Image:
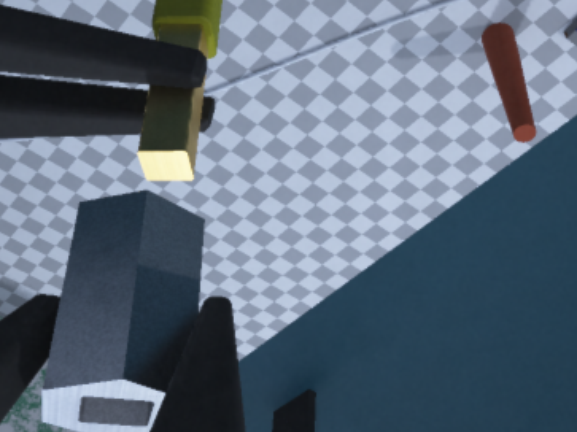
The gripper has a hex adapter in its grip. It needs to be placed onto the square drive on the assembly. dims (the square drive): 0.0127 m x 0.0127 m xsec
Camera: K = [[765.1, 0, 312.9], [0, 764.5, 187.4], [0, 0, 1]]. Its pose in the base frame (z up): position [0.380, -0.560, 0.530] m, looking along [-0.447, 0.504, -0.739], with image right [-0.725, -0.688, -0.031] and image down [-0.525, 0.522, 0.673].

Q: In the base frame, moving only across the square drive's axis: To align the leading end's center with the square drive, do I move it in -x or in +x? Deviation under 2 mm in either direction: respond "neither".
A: -x

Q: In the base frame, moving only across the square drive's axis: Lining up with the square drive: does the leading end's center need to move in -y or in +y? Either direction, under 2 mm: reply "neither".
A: +y

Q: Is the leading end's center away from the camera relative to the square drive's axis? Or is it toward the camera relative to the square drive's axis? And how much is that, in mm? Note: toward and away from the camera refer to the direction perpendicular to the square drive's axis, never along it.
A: toward, 16.8 mm

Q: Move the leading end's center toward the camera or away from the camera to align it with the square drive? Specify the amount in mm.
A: away, 16.8 mm

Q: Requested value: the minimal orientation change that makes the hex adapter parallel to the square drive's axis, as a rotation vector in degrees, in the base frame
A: [-3, 0, -1]

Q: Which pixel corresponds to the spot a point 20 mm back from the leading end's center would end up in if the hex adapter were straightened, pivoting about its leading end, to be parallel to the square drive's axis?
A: x=126, y=312

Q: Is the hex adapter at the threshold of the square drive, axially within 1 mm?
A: no

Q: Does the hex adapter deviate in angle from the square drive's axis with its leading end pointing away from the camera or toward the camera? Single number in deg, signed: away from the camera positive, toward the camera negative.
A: 3.2

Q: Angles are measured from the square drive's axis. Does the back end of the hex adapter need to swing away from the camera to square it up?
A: Yes

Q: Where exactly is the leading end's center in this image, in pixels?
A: x=139, y=229

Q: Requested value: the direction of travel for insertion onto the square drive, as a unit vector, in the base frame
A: [0.17, -0.15, -0.97]

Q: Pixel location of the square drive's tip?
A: x=166, y=166

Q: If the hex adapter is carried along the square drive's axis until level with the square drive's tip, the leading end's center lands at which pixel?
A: x=156, y=123

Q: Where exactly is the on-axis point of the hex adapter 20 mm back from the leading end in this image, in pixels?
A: x=129, y=310

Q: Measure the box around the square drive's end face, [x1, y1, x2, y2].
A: [136, 151, 194, 180]

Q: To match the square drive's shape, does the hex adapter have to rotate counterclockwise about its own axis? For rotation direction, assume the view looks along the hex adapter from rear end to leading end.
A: yes

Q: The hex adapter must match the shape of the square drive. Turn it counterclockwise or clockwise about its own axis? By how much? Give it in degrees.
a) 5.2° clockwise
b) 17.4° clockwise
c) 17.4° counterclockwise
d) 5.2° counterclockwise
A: c

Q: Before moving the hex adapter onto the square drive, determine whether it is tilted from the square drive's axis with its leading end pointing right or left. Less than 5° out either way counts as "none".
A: none

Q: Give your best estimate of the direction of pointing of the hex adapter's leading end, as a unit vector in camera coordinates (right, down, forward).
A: [-0.03, -0.79, 0.61]
